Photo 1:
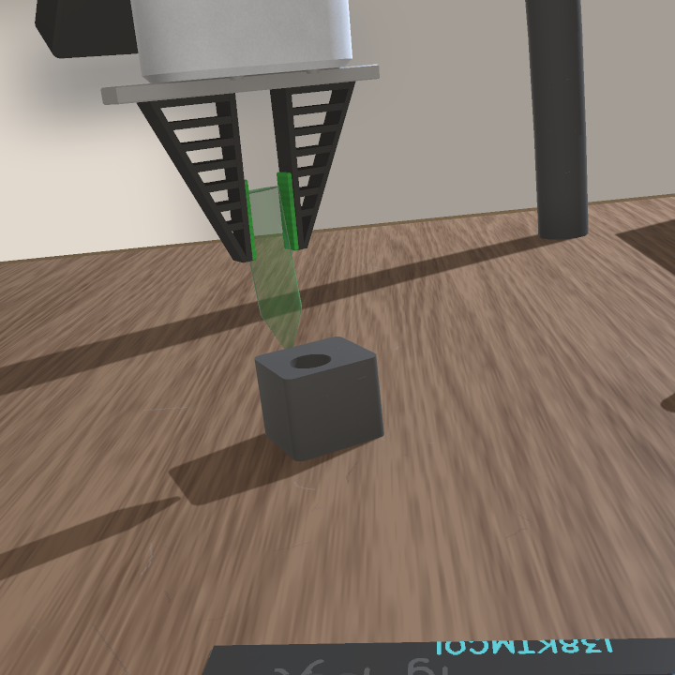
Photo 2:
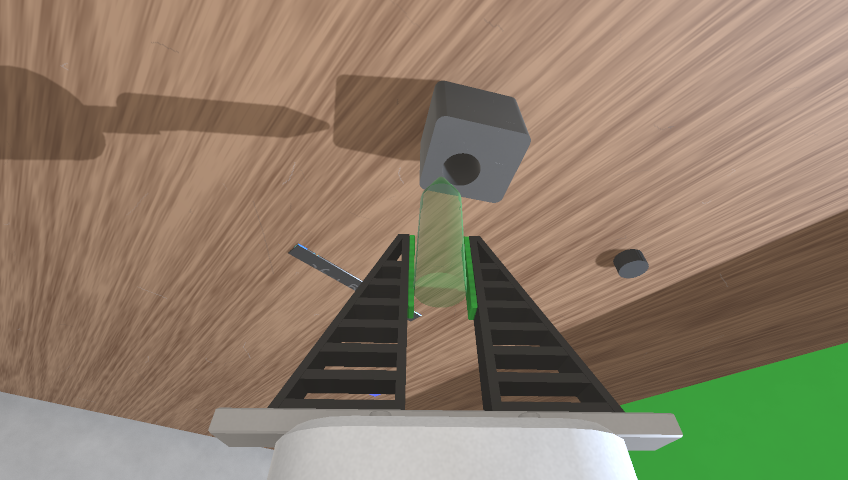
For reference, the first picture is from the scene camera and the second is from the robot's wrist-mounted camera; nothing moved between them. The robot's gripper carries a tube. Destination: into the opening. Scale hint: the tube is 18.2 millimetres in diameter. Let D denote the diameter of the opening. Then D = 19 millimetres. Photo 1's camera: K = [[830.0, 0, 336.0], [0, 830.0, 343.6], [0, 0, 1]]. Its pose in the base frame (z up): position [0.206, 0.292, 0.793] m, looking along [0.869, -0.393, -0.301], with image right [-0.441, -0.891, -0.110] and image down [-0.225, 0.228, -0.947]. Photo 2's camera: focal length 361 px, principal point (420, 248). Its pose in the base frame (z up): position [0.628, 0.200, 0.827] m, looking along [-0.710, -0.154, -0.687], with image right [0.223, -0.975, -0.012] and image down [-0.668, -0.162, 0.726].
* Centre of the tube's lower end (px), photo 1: (288, 347)
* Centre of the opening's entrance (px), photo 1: (310, 361)
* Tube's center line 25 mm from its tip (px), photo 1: (277, 291)
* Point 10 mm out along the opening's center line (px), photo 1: (307, 339)
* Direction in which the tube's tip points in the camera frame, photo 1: [0.17, 0.95, 0.27]
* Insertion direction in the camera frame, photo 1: [0.11, 0.95, 0.30]
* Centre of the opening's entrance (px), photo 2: (461, 170)
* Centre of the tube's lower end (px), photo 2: (441, 180)
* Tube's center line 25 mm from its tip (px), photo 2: (440, 212)
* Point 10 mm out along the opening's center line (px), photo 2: (462, 182)
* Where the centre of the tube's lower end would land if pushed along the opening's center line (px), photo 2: (440, 169)
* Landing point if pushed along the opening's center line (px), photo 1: (291, 367)
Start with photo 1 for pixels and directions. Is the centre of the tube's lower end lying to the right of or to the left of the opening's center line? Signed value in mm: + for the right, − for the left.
-8.6
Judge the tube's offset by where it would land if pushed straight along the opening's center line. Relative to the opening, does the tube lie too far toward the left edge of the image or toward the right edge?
It lies too far toward the left edge.
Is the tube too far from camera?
No
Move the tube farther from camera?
Yes
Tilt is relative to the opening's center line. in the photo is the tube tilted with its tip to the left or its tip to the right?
right
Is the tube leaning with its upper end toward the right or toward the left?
Its upper end is leaning toward the left.
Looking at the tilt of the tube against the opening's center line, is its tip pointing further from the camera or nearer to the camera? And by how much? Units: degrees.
2° nearer
